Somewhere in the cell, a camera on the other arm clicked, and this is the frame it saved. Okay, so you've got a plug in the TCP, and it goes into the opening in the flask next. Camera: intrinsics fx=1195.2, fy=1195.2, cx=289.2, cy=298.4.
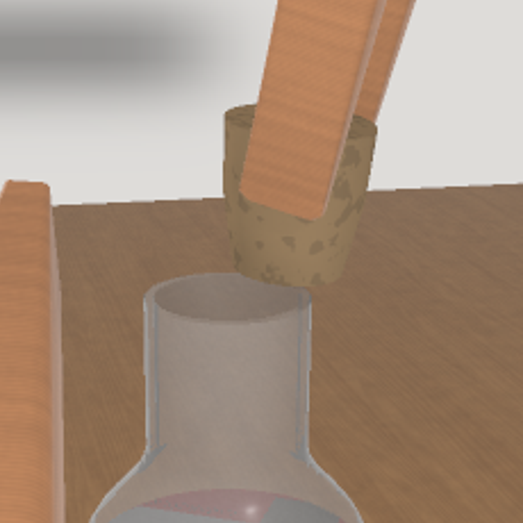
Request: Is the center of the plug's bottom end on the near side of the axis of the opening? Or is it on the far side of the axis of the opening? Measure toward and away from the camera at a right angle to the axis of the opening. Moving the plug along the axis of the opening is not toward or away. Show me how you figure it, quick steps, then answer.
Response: Lower end at [287, 266], opening at [228, 296]
Gap along the axis ≈ 2.6 mm
Pushed straight in, it lands at [287, 280]
Its miss has a component of 17.3 px to the far side
Scale that way ≈ 1.66 px/mm
Offset = 17.3 / 1.66 = 10.4 mm
Final answer: far side
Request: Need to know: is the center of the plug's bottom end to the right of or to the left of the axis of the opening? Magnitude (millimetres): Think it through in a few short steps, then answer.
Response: Lower end at [287, 266], opening at [228, 296]
Gap along the axis ≈ 2.6 mm
Pushed straight in, it lands at [287, 280]
Its miss has a component of 58.9 px right
Scale that way ≈ 5.49 px/mm
Offset = 58.9 / 5.49 = 10.7 mm
Final answer: right, 10.7 mm
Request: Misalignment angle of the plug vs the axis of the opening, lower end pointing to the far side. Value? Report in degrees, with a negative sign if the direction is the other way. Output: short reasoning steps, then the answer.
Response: Lower end at [287, 266]
10 mm back along its center line: [292, 215]
If it were straight, that would be at [288, 214]
The difference has a component of 0.8 px to the near side
At about 1.34 px/mm, that's 0.8 / 1.34 = 0.6 mm
Its upper end leans asin(0.6 / 10) = 3° that way, so its lower end points to the far side
Final answer: 3
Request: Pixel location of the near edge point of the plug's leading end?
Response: [288, 286]
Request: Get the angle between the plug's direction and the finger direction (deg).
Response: 10°
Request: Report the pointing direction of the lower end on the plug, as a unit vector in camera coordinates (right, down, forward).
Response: [-0.09, 0.93, 0.36]
